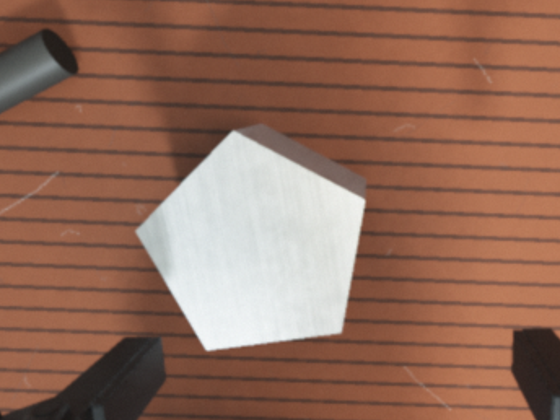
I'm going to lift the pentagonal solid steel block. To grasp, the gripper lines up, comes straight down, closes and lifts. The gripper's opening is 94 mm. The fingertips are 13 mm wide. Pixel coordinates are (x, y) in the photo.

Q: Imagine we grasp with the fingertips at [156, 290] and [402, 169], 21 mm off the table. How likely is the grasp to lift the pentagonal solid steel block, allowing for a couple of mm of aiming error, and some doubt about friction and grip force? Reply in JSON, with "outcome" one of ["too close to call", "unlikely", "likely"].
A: {"outcome": "likely"}
